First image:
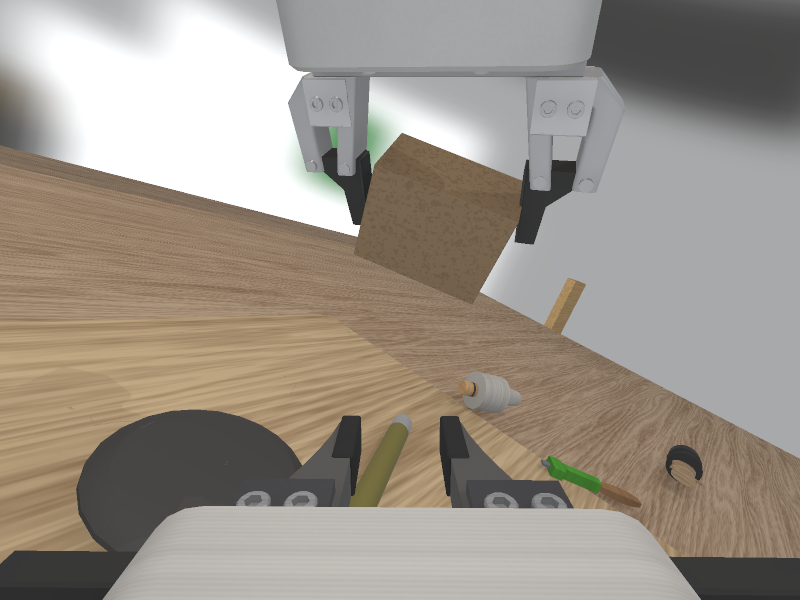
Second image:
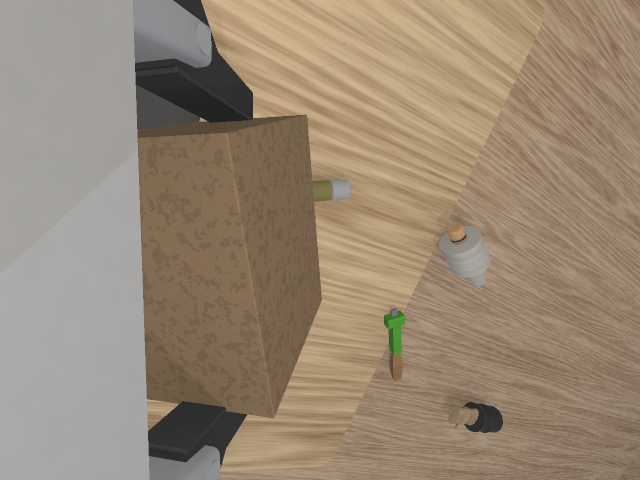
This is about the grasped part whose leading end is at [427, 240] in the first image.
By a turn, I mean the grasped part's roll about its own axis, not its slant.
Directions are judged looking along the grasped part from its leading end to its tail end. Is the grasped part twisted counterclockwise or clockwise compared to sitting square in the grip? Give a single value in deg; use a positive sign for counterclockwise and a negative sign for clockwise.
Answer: -19

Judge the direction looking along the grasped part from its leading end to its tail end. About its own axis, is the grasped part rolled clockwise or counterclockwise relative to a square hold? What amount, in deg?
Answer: clockwise, 19°
